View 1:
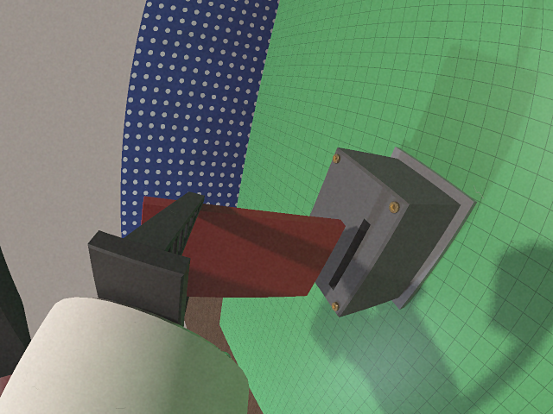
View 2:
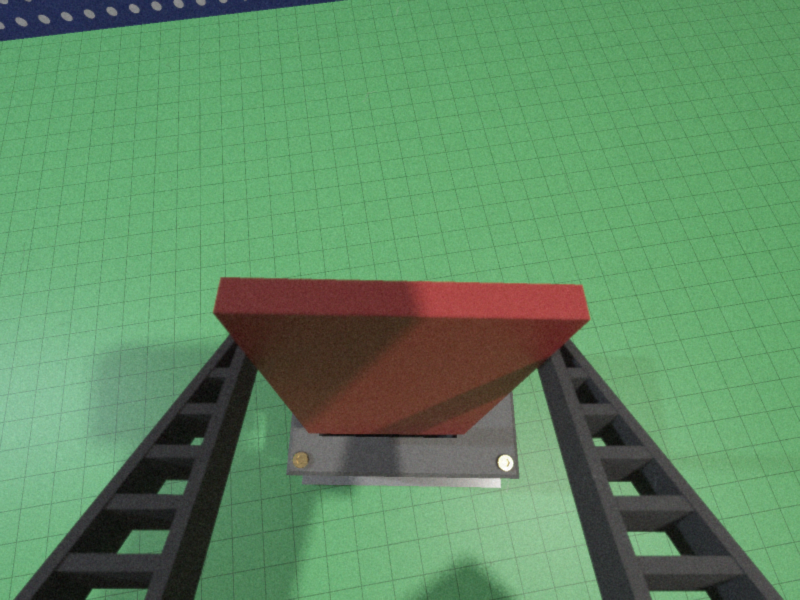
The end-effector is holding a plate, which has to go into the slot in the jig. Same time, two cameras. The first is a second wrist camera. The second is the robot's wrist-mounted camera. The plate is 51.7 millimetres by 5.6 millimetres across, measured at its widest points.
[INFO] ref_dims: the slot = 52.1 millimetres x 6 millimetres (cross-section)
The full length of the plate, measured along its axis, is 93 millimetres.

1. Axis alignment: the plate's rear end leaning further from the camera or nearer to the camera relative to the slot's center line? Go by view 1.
further
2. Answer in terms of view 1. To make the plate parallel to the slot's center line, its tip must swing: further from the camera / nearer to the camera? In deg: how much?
further, 3°
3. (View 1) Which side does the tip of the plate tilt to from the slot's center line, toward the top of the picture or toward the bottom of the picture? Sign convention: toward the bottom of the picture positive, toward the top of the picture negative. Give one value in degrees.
+7
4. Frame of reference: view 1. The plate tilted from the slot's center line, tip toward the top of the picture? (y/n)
no
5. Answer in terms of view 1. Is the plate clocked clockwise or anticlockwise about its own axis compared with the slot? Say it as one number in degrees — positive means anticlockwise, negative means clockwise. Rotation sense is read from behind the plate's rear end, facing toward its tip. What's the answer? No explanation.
+1
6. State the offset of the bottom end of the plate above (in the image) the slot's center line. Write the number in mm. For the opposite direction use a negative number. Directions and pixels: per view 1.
0.0
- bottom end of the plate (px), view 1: (323, 260)
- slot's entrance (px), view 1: (348, 257)
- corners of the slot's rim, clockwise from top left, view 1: (364, 218), (370, 224), (333, 290), (328, 283)
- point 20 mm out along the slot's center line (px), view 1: (321, 261)
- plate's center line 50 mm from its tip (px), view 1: (234, 257)
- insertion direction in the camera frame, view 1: [0.87, 0.02, 0.50]
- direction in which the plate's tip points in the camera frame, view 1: [0.89, 0.12, 0.43]
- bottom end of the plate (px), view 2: (386, 425)
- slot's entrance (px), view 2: (388, 428)
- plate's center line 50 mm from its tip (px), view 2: (392, 384)
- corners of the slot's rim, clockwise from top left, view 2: (320, 419), (456, 421), (457, 438), (319, 436)
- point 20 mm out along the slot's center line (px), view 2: (386, 425)
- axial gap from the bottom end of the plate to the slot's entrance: 18.6 mm
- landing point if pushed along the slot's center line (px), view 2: (388, 428)
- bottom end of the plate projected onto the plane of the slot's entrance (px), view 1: (347, 257)
